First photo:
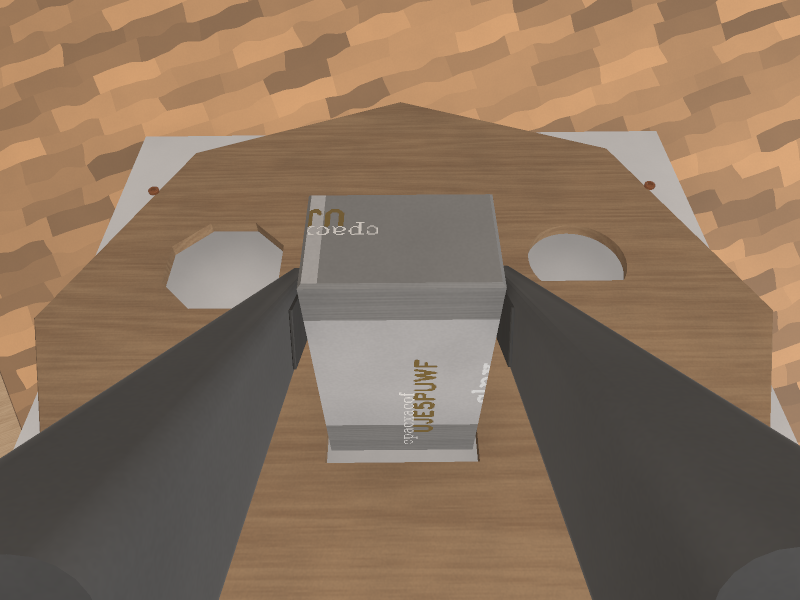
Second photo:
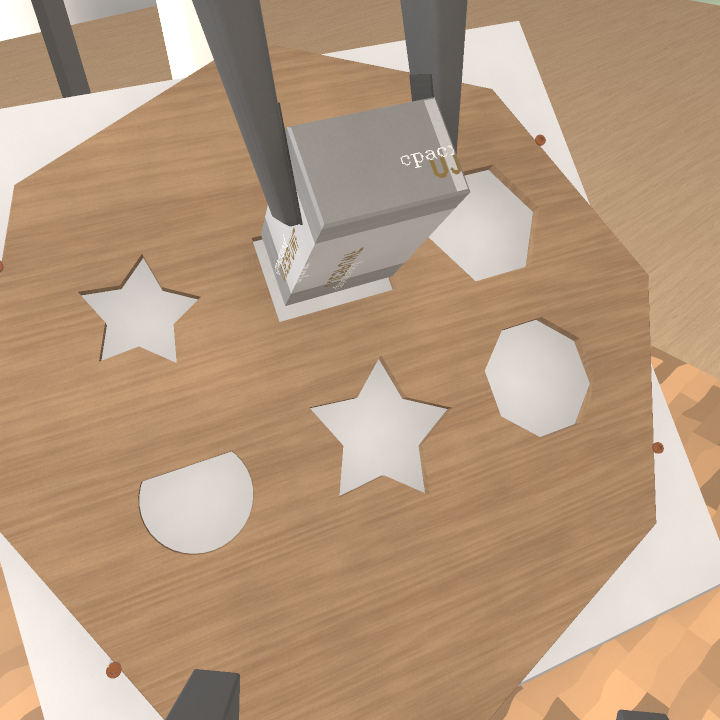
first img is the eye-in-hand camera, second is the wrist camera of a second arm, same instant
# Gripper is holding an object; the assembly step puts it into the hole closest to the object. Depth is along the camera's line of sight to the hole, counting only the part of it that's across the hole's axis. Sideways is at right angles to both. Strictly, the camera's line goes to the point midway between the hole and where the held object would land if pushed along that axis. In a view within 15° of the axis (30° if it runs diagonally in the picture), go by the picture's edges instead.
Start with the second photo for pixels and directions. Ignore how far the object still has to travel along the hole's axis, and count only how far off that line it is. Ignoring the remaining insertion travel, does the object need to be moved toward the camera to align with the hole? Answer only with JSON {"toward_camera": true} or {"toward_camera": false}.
{"toward_camera": true}
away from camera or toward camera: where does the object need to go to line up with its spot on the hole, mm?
toward camera, 1 mm
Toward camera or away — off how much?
1 mm away from the camera.
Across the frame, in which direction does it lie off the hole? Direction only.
left
